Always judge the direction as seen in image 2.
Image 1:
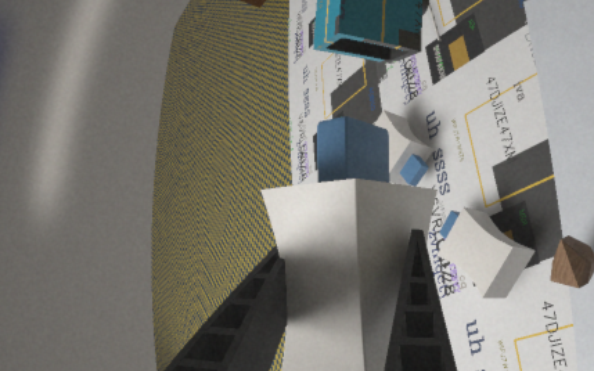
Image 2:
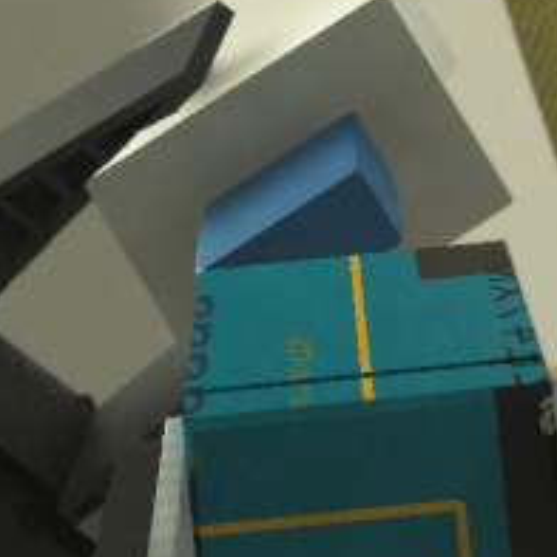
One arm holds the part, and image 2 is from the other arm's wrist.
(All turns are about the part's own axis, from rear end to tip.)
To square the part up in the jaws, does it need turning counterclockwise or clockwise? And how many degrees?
counterclockwise, 21 degrees
